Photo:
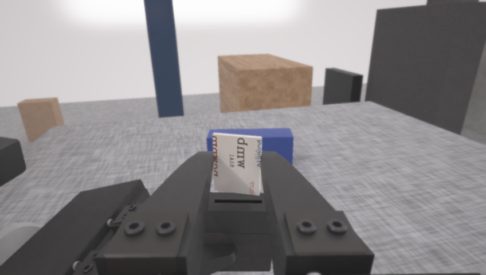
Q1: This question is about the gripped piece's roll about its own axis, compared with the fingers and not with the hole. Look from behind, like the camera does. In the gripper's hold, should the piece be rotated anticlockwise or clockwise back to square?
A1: It should be rotated anticlockwise by 13 degrees.
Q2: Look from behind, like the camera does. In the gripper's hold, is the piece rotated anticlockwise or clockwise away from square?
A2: It's rotated clockwise by 13 degrees.
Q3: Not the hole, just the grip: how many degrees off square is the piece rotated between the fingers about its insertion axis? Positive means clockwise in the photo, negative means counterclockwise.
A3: 13°
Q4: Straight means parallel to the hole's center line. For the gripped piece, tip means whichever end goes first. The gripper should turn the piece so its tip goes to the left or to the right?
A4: So the tip goes to the left.
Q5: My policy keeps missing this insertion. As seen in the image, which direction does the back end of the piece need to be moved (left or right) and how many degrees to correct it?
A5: Right, 2 degrees
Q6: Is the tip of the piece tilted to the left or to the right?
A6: The tip is tilted to the right.
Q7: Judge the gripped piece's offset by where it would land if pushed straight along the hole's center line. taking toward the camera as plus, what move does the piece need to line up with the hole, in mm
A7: +2 mm
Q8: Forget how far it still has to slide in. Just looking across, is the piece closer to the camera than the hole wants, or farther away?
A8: farther away
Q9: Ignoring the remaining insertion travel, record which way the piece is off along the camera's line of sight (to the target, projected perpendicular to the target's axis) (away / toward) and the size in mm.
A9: Away, 2 mm
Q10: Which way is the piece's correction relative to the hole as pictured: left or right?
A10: Right
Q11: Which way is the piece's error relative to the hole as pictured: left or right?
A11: Left
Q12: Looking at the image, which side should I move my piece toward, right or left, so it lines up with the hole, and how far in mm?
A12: Right, 1 mm
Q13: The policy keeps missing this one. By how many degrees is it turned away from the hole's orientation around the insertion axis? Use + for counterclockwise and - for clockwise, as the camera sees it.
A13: -14°
